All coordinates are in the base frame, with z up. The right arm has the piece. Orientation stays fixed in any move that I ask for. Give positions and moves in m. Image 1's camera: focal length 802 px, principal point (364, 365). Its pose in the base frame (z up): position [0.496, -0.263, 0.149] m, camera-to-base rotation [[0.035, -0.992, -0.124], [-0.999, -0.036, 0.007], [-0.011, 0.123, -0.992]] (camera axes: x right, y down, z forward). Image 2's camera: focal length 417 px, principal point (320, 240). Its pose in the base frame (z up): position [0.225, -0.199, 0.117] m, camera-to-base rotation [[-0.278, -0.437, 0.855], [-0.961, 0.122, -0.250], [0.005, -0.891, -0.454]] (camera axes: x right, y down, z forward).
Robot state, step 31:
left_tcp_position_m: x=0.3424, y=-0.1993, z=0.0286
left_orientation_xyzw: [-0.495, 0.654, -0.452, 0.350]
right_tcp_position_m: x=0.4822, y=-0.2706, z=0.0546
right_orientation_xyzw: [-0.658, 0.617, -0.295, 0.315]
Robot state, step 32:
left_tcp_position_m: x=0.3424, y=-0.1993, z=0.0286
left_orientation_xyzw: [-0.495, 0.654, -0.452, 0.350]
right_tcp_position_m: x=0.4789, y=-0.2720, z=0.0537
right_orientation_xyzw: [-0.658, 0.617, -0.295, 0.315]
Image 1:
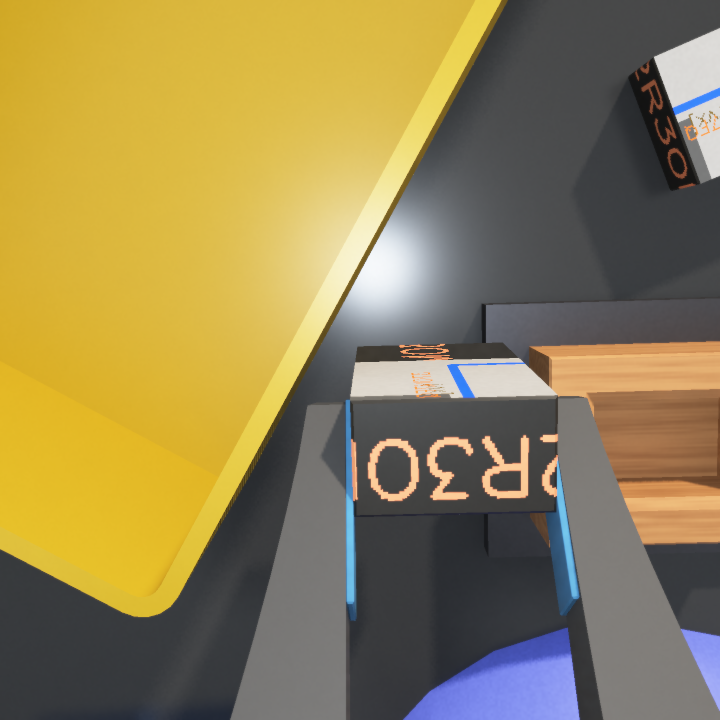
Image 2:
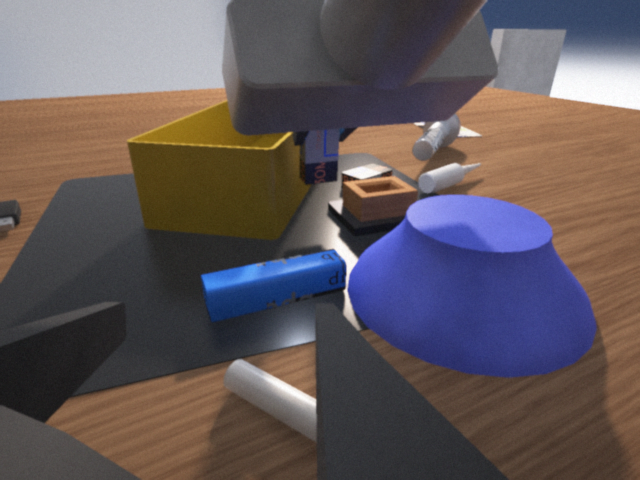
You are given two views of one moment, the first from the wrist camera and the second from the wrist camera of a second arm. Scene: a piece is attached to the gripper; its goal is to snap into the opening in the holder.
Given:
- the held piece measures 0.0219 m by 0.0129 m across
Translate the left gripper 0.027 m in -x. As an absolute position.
x=0.3154, y=-0.1993, z=0.0286

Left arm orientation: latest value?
[-0.495, 0.654, -0.452, 0.350]

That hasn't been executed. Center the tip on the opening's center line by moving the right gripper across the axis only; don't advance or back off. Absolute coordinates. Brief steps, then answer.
Now at x=0.4789, y=-0.2720, z=0.0537
Move by x=-0.0097, y=-0.0400, z=0.0000
x: 0.4789 - 0.0097 = 0.4692
y: -0.2720 - 0.0400 = -0.3120
z: 0.0537 + 0.0000 = 0.0537
So: x=0.4692, y=-0.3120, z=0.0537
